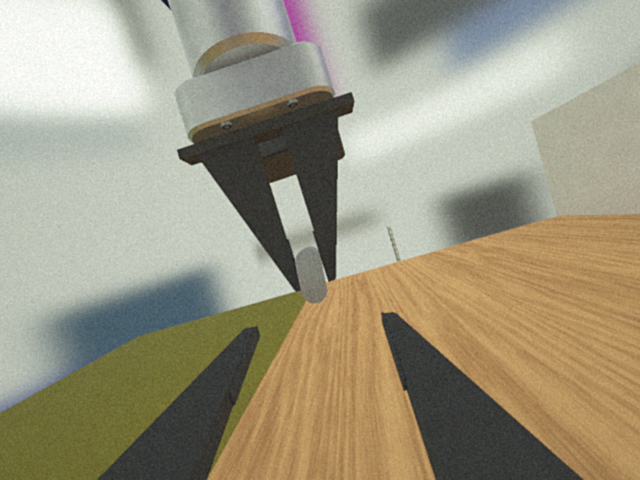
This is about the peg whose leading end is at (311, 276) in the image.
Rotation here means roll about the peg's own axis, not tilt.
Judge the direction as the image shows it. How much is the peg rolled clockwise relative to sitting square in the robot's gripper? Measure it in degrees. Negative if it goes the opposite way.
5
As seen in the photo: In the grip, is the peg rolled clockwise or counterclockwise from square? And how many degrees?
Clockwise, 5°
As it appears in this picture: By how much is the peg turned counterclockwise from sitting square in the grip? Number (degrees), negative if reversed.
-5
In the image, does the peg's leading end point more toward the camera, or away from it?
Toward
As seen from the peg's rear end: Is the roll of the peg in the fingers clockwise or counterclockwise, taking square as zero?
Counterclockwise
